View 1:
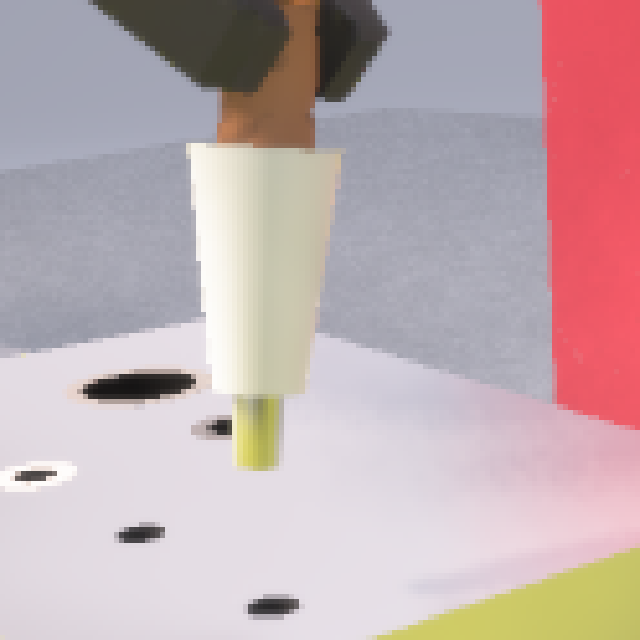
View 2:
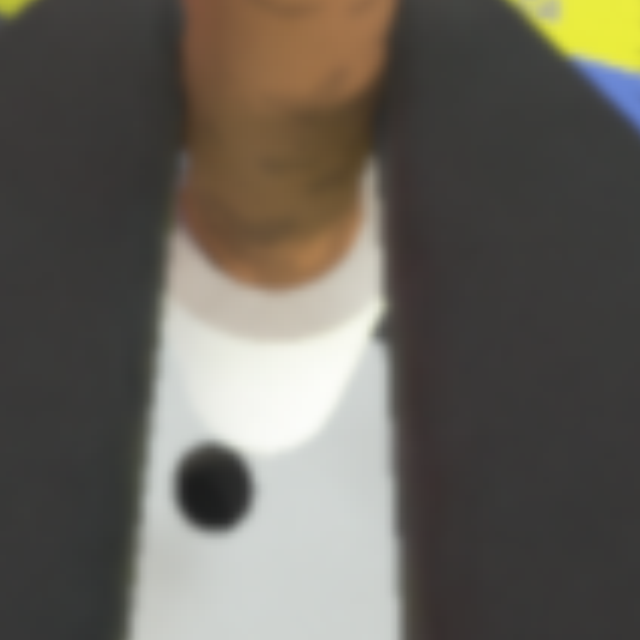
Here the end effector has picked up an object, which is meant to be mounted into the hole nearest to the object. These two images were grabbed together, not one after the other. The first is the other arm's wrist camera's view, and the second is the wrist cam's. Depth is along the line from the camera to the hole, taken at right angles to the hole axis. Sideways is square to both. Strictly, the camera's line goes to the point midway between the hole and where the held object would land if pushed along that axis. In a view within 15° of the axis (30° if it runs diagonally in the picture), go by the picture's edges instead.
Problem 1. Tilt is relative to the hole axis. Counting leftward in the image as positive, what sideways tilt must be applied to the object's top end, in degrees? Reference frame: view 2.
-9°
